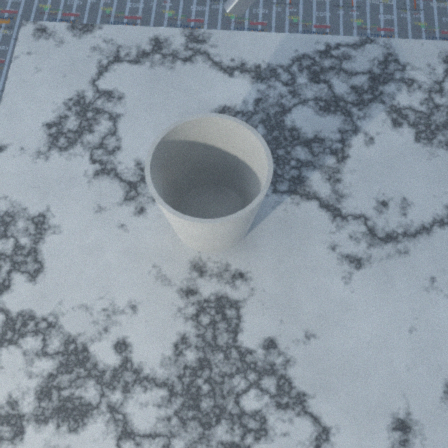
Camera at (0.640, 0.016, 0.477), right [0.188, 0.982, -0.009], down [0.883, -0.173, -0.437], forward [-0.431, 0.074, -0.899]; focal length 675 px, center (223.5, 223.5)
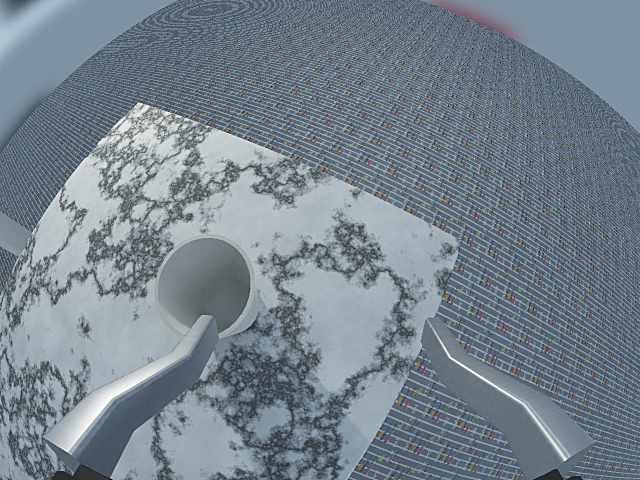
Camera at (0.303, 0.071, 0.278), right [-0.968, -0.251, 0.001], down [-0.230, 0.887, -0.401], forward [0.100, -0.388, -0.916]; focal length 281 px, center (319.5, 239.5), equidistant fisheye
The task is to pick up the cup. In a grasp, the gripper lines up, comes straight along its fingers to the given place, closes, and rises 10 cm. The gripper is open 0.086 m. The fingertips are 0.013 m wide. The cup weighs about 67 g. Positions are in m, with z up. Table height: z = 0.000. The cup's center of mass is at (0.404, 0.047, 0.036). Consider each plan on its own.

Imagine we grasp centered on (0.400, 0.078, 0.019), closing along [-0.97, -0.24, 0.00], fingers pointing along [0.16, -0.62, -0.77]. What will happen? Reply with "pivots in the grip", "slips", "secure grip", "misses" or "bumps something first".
slips

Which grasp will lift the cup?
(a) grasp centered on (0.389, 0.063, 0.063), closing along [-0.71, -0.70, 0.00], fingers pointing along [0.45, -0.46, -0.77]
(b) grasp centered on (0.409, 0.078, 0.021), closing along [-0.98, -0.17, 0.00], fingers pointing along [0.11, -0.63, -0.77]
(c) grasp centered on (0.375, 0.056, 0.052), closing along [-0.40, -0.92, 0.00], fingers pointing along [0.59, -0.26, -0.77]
(a)
